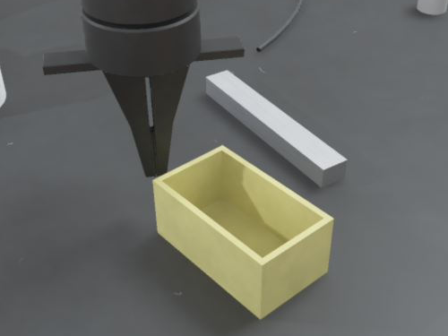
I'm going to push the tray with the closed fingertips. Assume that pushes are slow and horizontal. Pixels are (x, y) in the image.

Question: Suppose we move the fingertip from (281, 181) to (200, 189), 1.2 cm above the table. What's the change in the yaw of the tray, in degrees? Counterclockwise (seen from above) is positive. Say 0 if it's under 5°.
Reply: 22
